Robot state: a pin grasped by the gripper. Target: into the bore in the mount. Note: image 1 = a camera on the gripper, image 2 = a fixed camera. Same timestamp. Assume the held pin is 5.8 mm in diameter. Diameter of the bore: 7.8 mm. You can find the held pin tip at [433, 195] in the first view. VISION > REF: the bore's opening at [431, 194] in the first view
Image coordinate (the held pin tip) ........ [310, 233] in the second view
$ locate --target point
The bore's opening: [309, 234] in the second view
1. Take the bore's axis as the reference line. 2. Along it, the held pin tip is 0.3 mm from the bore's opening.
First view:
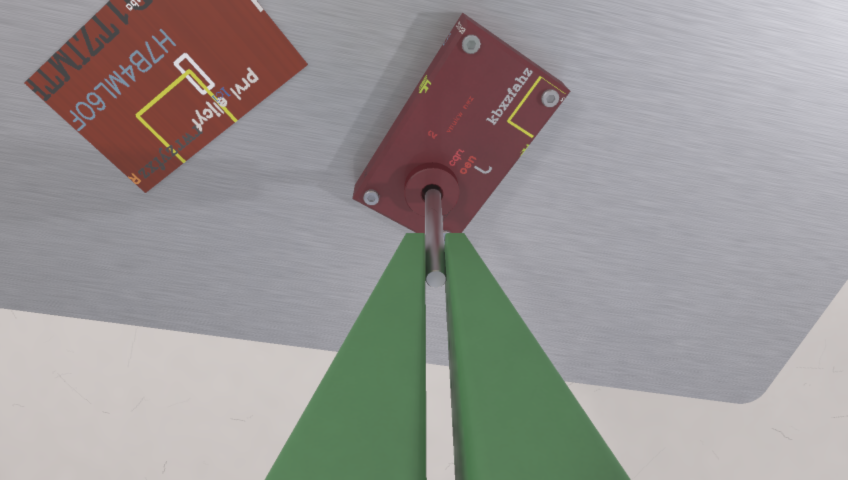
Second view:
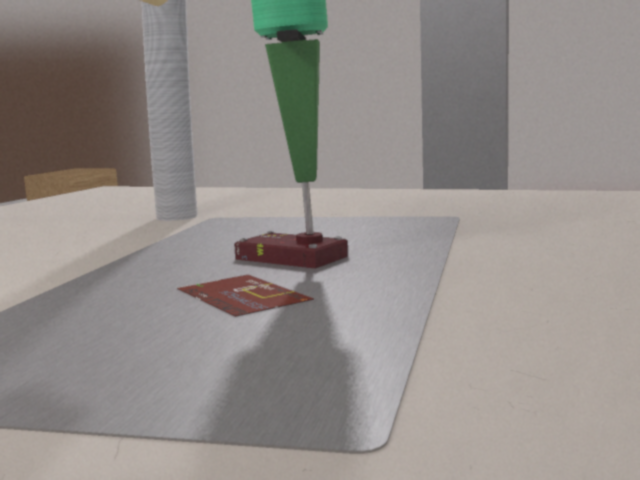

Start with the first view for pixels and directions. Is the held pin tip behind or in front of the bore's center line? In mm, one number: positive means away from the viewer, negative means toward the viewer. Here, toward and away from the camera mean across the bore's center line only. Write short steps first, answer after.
The first view: tip at [433, 195], bore at [431, 194]
The second view: tip at [310, 233], bore at [309, 234]
Let g be the gap along the axis, d the offset away from the first view's camera, and s the offset to the right in the first view
s ≈ 0.3 mm
In the first view it looks 0.7 mm out along the axis: 0.44 g + 0.9 d = 0.7
In the second view it looks 0.3 mm out along the axis: 0.98 g + 0.01 d + 0.18 s = 0.3
Solving: g = 0.2 mm, d = 0.7 mm
Answer: 0.7

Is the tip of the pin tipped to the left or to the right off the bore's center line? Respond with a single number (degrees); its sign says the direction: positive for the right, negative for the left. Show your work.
Tip at [433, 195]
50 mm back along its center line: [435, 266]
If it were straight, that would be at [440, 273]
The difference has a component of 4.5 px to the left
At about 3.48 px/mm, that's 4.5 / 3.48 = 1.3 mm
Its back end leans asin(1.3 / 50) = 1° that way, so its tip points to the right
Answer: 1

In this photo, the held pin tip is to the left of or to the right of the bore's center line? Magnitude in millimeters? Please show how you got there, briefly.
Tip at [433, 195], bore at [431, 194]
Gap along the axis ≈ 0.3 mm
Pushed straight in, it lands at [432, 195]
Its miss has a component of 0.8 px to the right
Scale that way ≈ 2.72 px/mm
Offset = 0.8 / 2.72 = 0.3 mm
Answer: Right, 0.3 mm

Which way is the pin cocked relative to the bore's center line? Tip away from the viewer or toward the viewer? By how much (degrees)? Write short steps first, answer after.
If it were straight, the pin would be seen about 27° from end-on
It's seen about 24° from end-on
Its back end leans 27 - 24 = 3° toward the viewer, so its tip points away from the viewer
Answer: Away, 3°

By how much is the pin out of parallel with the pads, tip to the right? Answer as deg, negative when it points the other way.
0
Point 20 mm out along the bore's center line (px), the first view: [434, 220]
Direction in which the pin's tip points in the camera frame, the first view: [0.00, -0.48, 0.88]
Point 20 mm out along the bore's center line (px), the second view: [308, 207]
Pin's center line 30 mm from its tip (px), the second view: [306, 194]
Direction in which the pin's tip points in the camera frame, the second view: [0.09, 0.97, 0.22]
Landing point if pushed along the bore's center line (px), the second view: [310, 233]
